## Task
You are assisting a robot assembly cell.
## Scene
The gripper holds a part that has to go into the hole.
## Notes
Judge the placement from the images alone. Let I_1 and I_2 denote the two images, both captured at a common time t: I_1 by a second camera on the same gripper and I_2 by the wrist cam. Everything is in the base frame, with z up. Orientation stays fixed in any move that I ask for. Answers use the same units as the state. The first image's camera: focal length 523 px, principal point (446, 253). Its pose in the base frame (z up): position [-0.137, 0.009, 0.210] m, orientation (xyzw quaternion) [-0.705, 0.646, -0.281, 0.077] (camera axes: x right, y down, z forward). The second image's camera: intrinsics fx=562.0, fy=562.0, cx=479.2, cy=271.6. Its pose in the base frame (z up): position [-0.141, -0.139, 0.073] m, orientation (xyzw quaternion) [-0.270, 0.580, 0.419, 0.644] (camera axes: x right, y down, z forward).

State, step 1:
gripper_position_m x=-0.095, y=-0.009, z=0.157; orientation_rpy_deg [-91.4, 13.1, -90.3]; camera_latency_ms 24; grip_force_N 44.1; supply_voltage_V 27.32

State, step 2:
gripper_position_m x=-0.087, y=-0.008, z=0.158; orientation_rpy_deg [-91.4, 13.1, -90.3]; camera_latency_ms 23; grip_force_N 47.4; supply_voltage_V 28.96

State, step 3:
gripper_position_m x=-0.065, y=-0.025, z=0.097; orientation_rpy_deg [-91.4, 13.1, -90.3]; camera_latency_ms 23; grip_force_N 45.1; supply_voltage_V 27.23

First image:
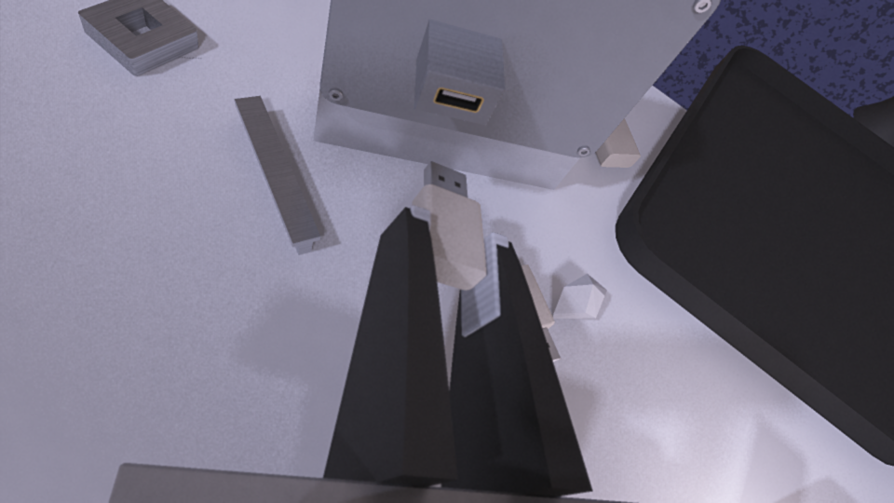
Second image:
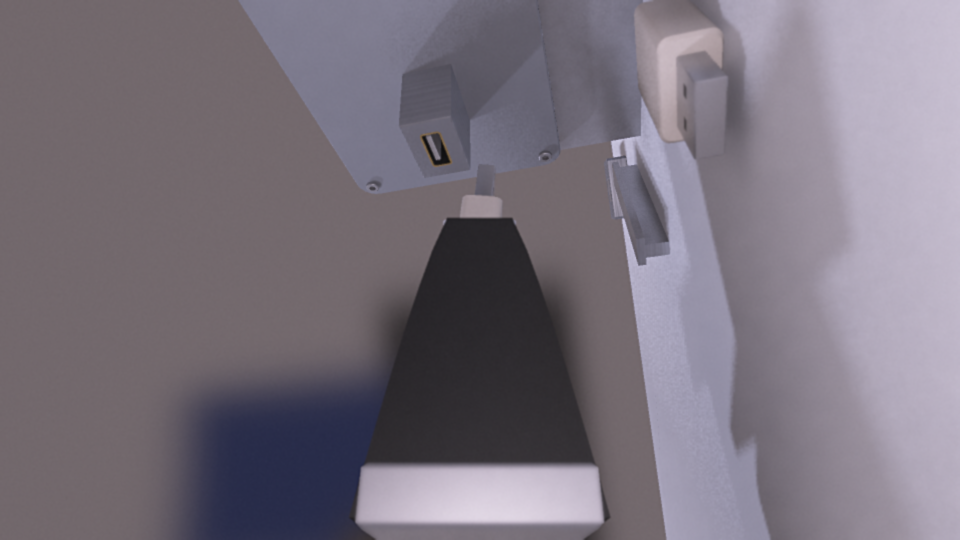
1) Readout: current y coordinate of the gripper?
-0.025
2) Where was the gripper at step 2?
x=-0.087, y=-0.008, z=0.158
